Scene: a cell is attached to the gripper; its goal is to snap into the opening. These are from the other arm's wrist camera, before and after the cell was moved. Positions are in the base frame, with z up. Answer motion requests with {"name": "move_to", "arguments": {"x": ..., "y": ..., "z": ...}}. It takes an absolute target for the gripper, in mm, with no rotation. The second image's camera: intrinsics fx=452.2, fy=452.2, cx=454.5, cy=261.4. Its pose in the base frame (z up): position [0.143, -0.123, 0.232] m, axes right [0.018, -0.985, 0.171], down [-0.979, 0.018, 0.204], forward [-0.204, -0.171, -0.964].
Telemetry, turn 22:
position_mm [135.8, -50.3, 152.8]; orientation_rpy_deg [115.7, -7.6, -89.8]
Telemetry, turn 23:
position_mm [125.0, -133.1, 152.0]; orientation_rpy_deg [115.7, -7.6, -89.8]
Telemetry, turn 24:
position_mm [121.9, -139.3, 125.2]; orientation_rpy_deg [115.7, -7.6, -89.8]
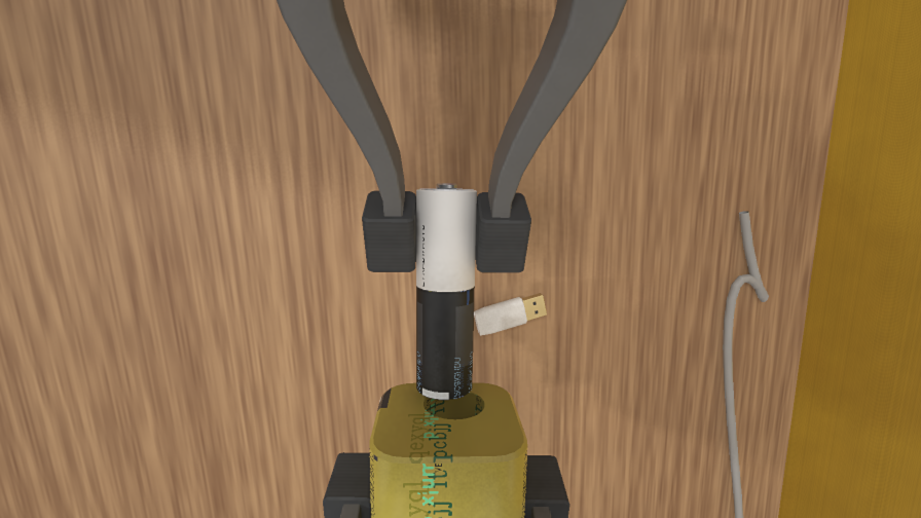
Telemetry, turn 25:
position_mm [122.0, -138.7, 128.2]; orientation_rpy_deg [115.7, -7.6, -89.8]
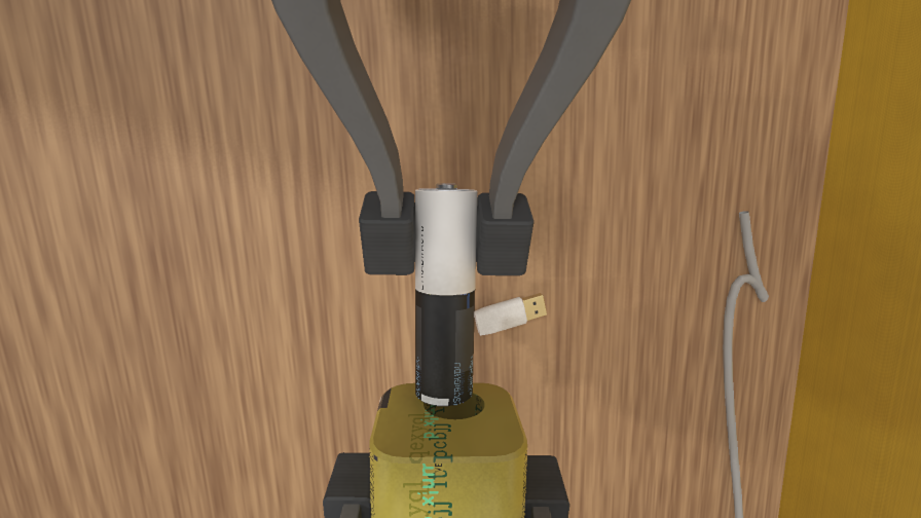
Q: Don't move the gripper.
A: {"name": "move_to", "arguments": {"x": 122.0, "y": -138.7, "z": 128.2}}
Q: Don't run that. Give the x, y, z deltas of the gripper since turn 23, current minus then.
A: [-3.0, -5.6, -23.8]
